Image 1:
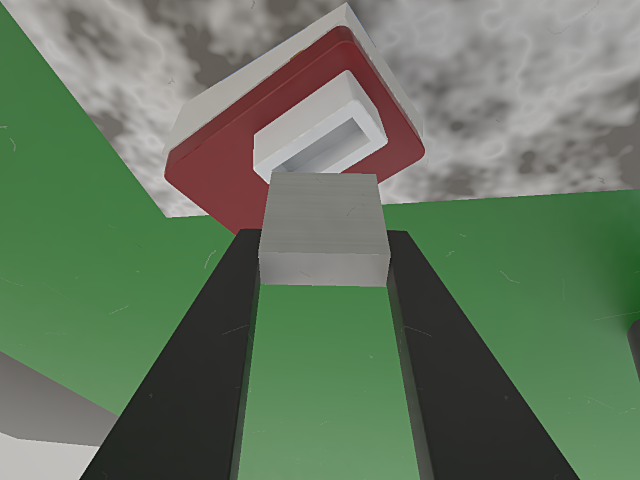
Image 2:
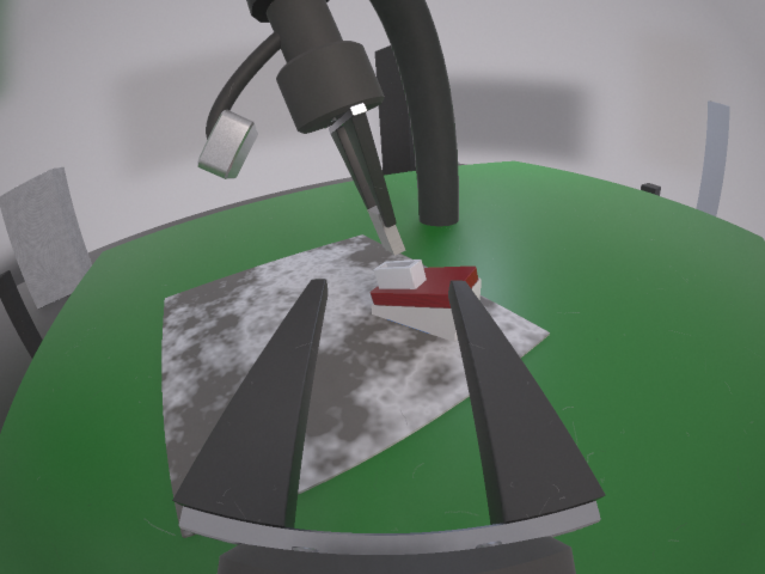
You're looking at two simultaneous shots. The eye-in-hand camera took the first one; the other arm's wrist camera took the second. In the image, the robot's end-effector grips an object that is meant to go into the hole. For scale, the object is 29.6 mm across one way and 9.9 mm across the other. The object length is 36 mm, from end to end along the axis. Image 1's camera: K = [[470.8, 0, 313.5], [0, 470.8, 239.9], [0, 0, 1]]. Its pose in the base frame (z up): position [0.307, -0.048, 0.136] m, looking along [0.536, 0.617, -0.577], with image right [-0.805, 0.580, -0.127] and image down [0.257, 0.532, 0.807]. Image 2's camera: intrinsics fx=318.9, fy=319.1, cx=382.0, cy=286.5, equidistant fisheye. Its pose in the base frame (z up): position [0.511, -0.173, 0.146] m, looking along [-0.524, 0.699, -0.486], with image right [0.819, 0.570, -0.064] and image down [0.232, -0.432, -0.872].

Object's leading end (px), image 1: (323, 187)
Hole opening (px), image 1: (320, 156)
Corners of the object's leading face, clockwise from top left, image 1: (271, 171), (375, 174), (372, 203), (272, 201)
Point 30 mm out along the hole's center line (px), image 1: (330, 222)
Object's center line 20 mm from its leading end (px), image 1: (323, 228)
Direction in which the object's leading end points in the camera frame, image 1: [0.01, -0.61, 0.79]
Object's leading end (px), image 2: (393, 248)
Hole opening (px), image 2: (396, 264)
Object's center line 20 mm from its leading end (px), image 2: (385, 227)
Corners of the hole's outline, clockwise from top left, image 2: (379, 267), (386, 262), (415, 261), (408, 266)
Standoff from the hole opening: 14.0 mm
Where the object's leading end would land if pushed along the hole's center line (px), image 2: (398, 264)
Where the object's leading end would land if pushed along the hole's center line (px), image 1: (318, 159)
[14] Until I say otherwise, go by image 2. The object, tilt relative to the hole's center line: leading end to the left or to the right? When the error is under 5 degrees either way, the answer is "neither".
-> Right
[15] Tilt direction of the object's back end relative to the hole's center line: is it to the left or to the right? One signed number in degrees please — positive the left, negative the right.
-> 6.2
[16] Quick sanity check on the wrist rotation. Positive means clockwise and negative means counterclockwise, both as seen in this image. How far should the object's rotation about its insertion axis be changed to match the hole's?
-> -36.9°
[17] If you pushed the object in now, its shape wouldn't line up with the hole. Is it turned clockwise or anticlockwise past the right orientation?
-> It's turned clockwise past it.
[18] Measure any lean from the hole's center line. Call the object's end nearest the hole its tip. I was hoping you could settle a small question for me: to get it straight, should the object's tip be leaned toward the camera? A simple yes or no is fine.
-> Yes
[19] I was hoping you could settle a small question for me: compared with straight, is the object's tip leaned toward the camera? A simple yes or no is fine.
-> No
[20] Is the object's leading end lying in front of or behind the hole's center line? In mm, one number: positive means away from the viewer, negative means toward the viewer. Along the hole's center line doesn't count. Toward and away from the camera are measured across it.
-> -0.1
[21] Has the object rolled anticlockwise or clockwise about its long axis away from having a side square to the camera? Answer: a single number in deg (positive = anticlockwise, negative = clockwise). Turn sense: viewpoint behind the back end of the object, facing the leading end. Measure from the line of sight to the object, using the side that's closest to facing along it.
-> 13.1
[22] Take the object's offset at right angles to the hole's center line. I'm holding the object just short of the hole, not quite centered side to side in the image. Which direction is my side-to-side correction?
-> Leftward.
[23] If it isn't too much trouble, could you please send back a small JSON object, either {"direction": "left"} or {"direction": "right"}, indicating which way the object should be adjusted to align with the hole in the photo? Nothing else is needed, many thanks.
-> {"direction": "left"}
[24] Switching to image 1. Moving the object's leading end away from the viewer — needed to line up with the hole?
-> No
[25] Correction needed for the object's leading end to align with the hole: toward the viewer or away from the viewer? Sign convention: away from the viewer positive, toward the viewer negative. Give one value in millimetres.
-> -1.1
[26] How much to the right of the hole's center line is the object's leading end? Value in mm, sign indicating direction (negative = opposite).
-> -0.5
